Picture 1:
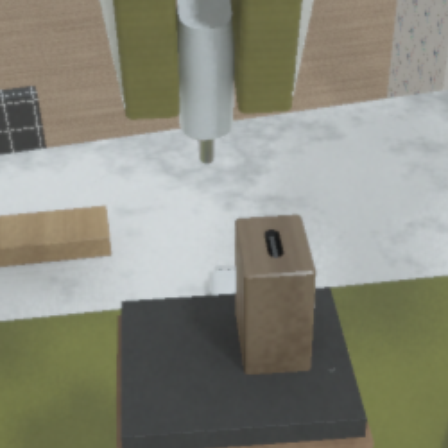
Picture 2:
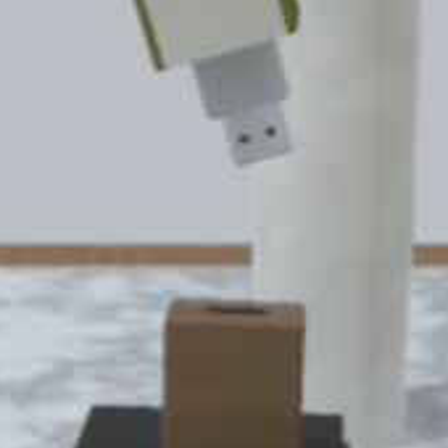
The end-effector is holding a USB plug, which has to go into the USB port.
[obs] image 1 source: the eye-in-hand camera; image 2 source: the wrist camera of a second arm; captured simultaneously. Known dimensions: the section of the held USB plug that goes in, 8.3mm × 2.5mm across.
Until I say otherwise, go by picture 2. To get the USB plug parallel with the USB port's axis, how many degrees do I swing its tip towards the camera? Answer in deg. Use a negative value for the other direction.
0

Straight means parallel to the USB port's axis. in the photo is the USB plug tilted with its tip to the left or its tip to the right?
right

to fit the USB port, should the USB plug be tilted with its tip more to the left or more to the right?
left

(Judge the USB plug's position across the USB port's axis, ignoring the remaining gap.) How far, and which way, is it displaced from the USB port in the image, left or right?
3.0 mm right

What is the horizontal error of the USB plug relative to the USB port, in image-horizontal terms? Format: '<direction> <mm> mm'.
right 3.0 mm

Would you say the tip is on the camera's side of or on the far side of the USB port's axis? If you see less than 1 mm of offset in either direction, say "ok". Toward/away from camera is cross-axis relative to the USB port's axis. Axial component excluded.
far side

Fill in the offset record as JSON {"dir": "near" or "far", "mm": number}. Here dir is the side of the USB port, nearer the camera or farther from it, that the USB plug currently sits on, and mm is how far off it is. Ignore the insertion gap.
{"dir": "far", "mm": 11.1}
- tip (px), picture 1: x=205, y=145
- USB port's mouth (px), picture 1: x=273, y=243
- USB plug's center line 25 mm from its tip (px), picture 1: x=204, y=20
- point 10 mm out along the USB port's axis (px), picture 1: x=274, y=194
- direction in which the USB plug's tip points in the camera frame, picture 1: [-0.01, 0.52, 0.86]
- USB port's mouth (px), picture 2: x=236, y=310
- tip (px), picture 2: x=264, y=157
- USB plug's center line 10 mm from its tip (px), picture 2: x=243, y=84
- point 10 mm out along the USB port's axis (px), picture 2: x=238, y=235
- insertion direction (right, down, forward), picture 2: [-0.03, 0.95, 0.32]
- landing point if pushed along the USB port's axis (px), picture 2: x=259, y=291
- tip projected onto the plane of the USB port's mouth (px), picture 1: x=209, y=238

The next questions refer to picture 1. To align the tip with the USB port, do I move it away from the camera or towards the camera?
towards
